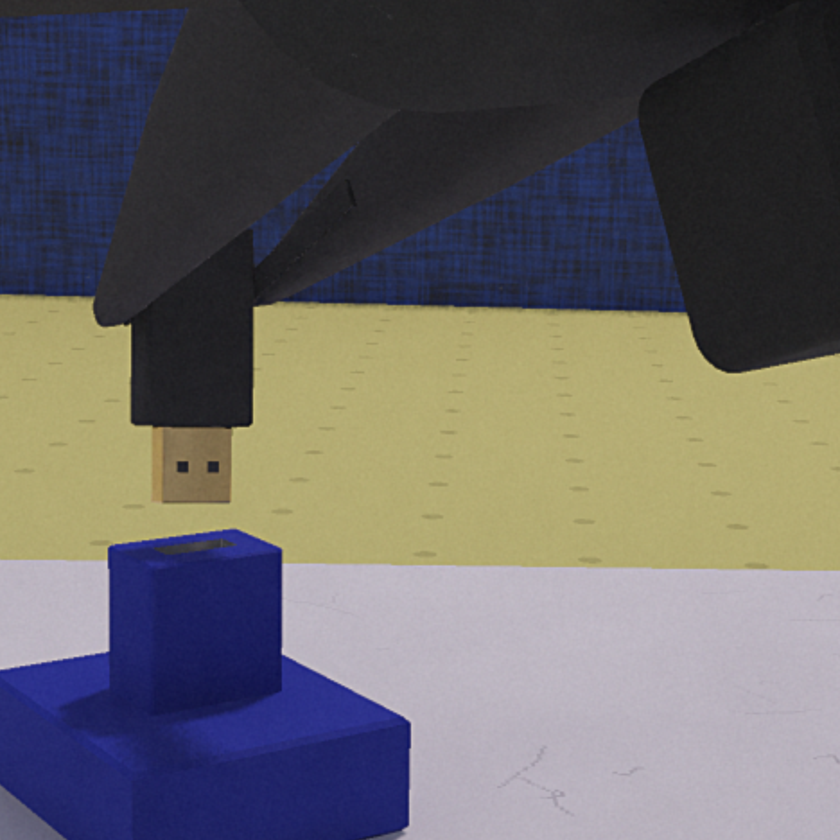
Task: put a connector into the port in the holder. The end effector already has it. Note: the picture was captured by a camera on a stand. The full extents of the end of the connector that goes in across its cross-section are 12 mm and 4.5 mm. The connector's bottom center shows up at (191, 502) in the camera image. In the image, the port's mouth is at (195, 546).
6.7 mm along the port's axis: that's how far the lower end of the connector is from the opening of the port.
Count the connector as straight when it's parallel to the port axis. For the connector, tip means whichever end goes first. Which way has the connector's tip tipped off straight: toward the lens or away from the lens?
Toward the lens, by 12°.
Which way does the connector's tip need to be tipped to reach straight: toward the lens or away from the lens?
Away from the lens, by 12°.
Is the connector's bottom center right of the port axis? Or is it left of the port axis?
left
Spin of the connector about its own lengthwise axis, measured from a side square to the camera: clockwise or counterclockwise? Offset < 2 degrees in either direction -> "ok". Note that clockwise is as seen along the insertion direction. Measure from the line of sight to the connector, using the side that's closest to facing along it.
counterclockwise
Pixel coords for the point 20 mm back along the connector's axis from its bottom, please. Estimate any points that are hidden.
(192, 375)
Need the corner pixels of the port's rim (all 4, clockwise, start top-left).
(152, 548), (222, 538), (238, 545), (167, 555)
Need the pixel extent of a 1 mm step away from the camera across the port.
1.6
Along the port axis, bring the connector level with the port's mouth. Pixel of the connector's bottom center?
(191, 544)
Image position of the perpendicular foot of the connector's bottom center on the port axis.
(195, 504)
